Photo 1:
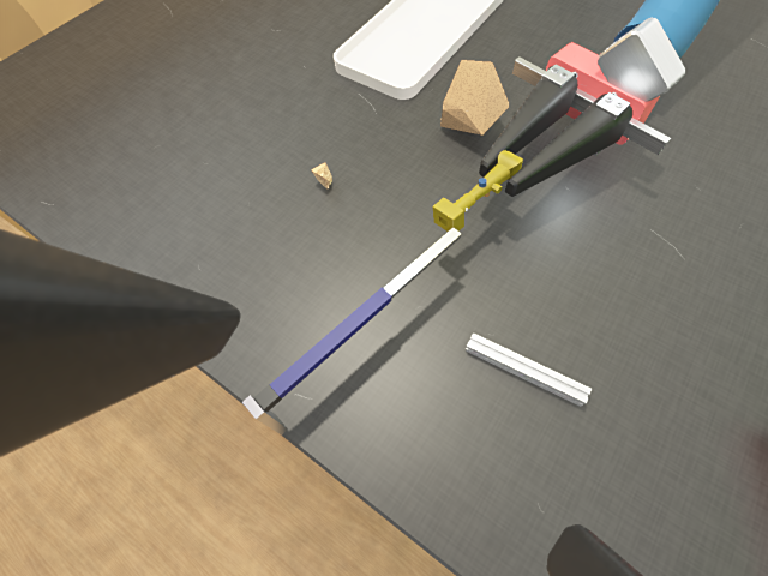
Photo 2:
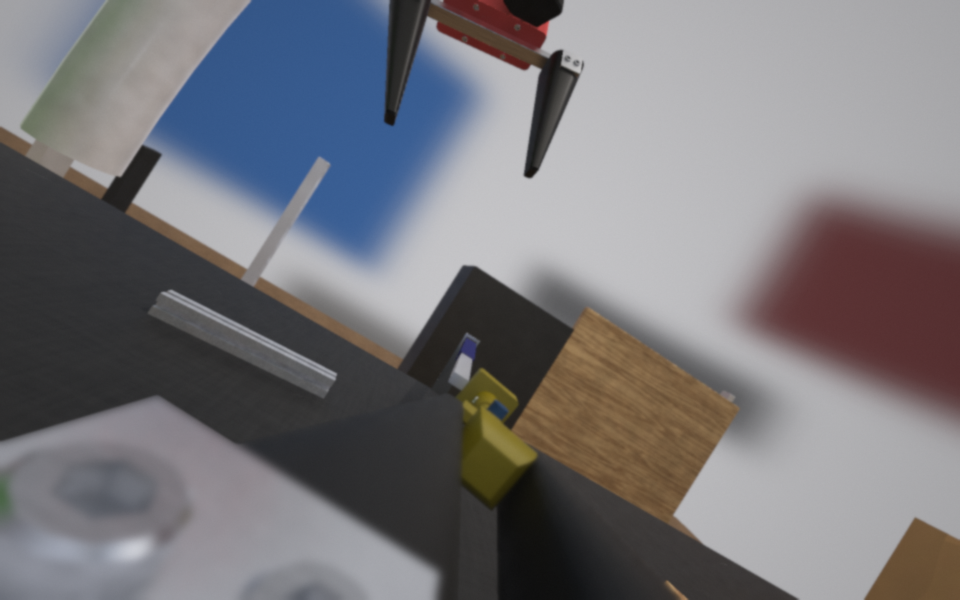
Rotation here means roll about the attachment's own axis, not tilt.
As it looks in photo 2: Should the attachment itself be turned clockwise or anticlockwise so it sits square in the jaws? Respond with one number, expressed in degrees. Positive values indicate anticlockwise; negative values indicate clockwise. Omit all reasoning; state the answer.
+8
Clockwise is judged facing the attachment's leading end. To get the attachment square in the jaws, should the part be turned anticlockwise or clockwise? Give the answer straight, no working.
clockwise
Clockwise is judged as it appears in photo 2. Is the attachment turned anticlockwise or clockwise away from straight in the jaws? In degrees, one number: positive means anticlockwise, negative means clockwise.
-8
